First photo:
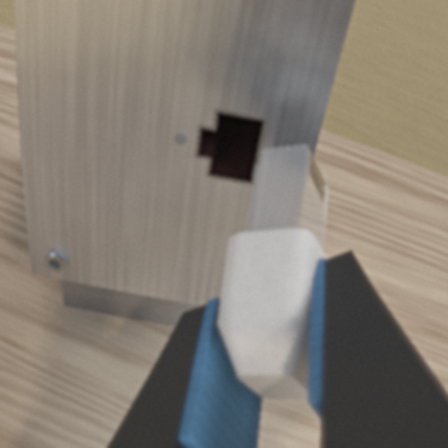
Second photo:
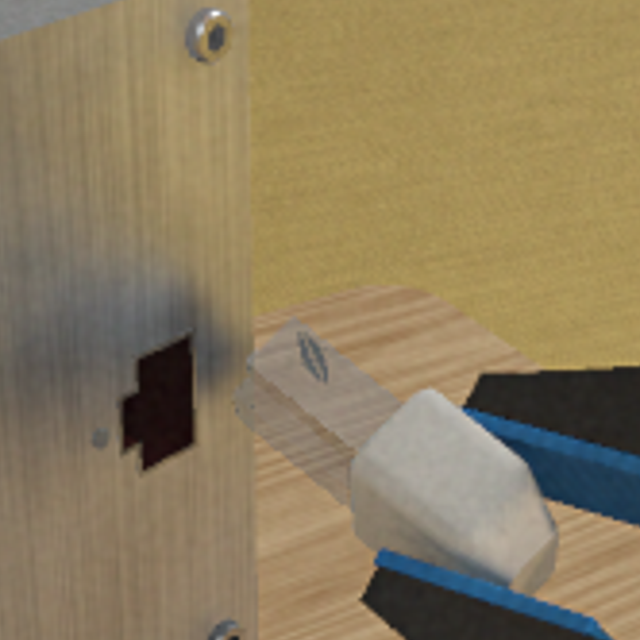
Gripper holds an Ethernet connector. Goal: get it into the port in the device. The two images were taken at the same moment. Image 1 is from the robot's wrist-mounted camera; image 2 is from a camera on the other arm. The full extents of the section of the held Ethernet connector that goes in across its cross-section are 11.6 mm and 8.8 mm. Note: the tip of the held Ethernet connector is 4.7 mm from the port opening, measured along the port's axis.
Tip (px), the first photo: [296, 168]
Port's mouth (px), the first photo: [235, 148]
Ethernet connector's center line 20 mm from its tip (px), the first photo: [285, 294]
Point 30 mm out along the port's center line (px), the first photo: [202, 289]
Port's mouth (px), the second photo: [166, 403]
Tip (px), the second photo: [272, 366]
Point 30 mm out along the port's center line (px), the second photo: [410, 520]
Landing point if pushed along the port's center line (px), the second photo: [236, 349]
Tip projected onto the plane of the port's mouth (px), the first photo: [299, 150]

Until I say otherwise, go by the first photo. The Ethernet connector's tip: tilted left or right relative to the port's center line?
Left

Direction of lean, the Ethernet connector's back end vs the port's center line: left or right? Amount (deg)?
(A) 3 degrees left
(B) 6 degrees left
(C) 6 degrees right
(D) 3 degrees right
D

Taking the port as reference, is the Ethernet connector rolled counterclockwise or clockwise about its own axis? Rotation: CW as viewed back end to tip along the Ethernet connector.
Counterclockwise

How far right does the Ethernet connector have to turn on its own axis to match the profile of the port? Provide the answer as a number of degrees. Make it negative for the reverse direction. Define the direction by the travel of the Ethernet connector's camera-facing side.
+26

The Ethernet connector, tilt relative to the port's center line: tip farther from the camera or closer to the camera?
Closer

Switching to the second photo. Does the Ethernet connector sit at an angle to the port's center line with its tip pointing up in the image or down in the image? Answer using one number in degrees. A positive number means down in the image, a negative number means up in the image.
-13

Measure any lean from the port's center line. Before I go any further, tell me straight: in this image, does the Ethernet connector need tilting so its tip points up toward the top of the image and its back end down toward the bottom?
No
